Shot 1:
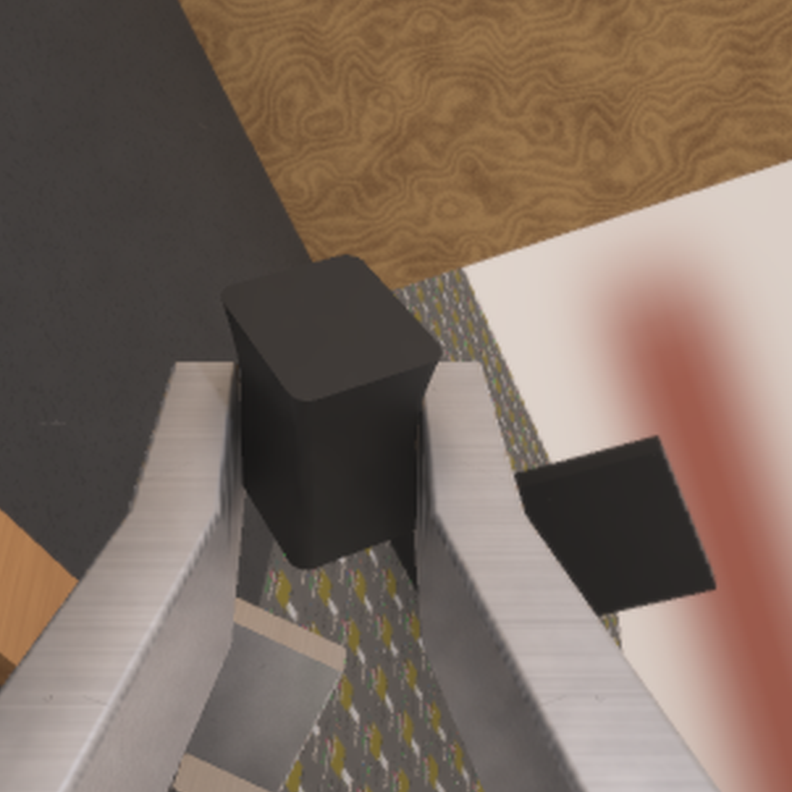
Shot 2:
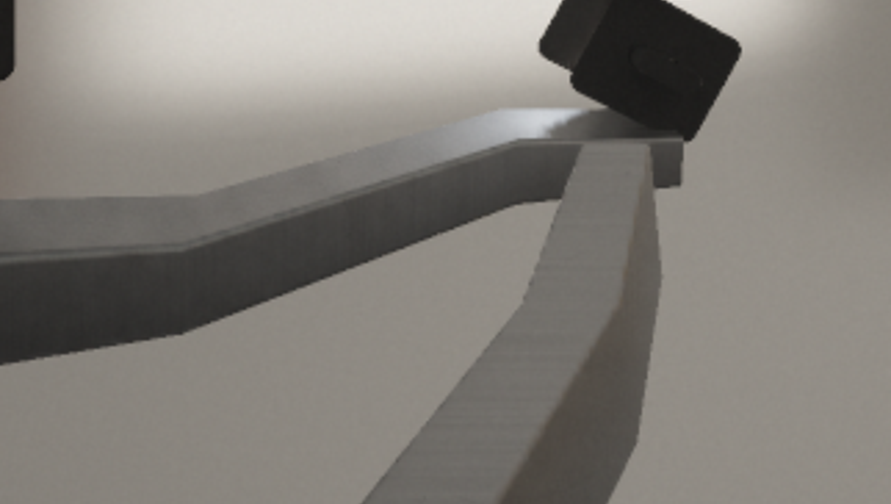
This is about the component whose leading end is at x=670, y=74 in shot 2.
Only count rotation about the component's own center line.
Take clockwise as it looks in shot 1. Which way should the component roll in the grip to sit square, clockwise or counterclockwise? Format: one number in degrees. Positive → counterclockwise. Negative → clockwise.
-27
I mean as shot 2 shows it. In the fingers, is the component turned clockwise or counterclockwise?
clockwise
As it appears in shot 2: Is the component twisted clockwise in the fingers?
yes
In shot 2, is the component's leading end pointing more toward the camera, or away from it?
toward
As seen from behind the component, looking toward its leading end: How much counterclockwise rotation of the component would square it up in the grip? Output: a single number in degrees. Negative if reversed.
-27
